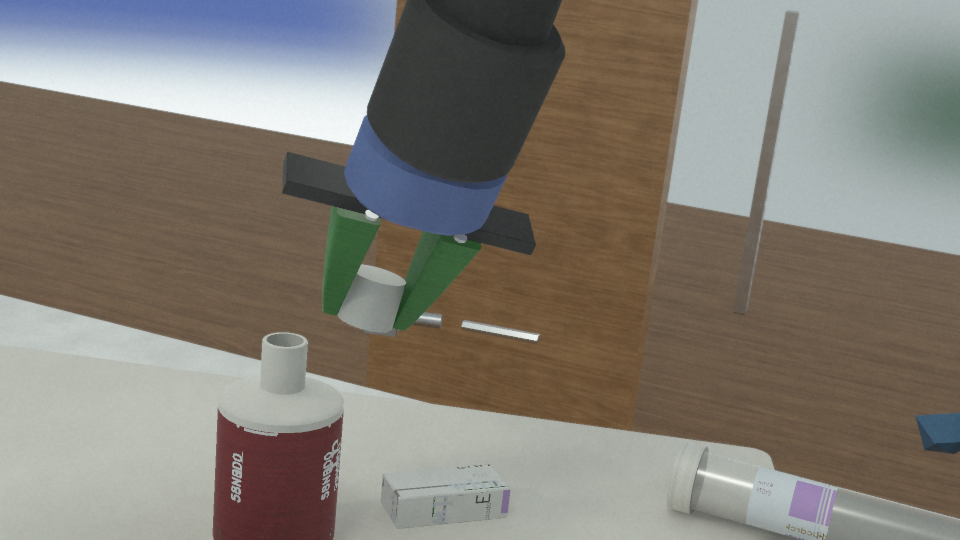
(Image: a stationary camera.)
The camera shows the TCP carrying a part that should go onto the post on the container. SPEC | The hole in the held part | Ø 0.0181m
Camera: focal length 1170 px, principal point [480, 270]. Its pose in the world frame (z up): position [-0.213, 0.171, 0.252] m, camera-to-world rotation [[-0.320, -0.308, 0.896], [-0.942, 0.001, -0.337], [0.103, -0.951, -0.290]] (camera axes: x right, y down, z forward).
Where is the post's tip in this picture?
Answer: [285, 340]

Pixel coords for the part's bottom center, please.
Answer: [364, 321]

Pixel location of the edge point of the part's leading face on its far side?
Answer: [363, 312]

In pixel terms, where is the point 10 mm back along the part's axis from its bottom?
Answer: [371, 298]

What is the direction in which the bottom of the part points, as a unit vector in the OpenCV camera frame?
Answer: [-0.30, 0.93, 0.22]

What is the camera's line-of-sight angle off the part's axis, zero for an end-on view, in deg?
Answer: 73°

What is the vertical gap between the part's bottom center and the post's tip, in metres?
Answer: 0.0048 m

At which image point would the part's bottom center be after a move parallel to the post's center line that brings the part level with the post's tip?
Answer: [363, 332]

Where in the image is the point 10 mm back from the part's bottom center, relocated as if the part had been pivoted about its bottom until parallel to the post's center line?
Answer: [366, 297]

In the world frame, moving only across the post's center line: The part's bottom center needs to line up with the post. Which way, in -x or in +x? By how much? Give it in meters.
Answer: -x, 0.0063 m

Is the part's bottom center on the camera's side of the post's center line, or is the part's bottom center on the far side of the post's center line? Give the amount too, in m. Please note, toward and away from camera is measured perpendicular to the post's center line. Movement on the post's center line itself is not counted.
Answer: far side, 0.0134 m

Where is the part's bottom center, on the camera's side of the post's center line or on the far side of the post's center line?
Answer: far side

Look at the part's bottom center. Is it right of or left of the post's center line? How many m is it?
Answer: right, 0.0302 m

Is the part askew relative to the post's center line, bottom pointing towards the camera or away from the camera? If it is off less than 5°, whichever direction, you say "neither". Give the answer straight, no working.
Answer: neither

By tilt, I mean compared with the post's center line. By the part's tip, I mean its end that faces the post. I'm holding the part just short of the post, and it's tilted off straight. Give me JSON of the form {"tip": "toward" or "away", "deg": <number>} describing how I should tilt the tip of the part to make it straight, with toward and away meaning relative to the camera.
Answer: {"tip": "away", "deg": 2}

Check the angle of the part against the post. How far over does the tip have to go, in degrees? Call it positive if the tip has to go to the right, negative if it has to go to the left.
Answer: +12°

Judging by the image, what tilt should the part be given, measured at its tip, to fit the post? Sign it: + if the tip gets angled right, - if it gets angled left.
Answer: 12°

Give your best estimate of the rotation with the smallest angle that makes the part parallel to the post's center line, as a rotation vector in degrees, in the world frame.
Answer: [-12, 0, 0]

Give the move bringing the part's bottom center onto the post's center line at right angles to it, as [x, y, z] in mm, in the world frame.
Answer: [-6.3, 32.4, 0.0]

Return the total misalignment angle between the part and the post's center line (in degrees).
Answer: 12°
